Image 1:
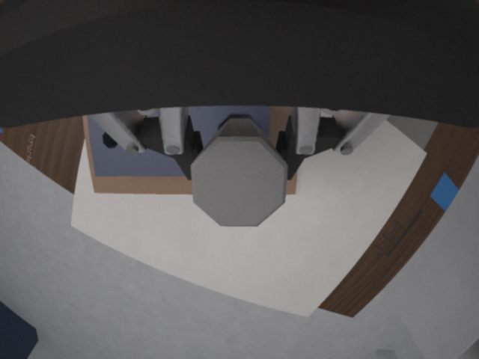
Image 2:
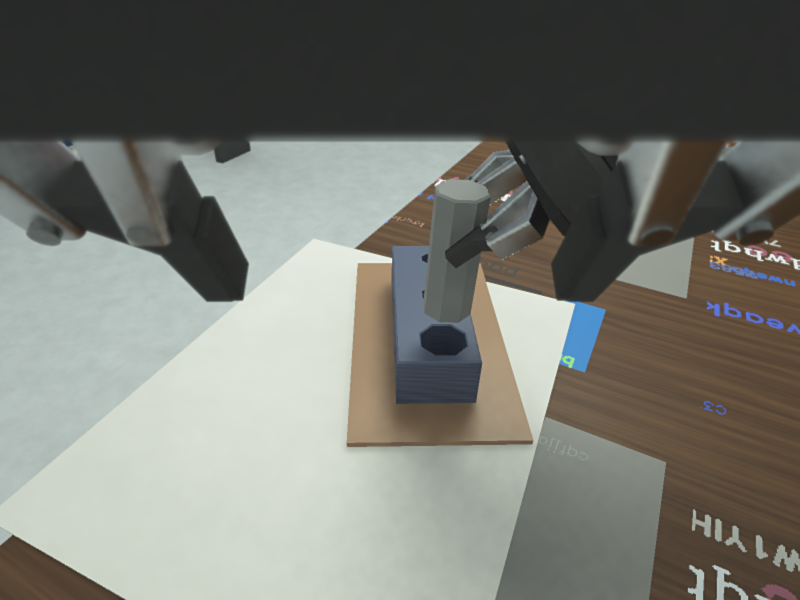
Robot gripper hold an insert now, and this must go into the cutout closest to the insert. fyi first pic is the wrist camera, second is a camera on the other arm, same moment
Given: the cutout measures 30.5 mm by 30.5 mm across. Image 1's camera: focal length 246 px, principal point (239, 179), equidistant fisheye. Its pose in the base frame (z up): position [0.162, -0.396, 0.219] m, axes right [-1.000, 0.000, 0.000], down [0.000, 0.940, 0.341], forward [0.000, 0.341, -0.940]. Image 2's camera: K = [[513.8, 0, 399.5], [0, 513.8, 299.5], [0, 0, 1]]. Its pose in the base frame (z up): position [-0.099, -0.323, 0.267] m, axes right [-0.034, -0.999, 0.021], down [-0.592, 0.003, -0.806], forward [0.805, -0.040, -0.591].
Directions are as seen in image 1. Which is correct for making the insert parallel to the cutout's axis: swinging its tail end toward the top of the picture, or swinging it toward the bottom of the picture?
down
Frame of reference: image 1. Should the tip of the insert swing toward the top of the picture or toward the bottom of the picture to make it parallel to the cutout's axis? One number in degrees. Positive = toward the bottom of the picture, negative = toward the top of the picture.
-2.0
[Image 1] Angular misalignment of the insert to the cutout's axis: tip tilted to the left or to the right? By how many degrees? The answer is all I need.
right, 0.2 deg
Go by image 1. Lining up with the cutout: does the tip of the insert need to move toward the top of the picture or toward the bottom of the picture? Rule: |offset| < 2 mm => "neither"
neither
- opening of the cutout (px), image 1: (239, 134)
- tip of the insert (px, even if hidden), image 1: (239, 141)
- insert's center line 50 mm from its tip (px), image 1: (239, 160)
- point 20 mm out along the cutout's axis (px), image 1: (239, 140)
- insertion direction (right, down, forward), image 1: [0.00, -0.34, 0.94]
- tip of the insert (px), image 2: (446, 309)
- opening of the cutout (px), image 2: (443, 339)
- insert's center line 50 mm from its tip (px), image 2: (455, 241)
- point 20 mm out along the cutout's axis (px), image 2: (445, 315)
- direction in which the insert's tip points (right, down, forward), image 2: [-0.06, 0.81, 0.59]
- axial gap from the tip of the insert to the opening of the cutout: 25.1 mm
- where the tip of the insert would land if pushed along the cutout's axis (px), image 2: (443, 339)
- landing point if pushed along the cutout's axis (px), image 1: (239, 134)
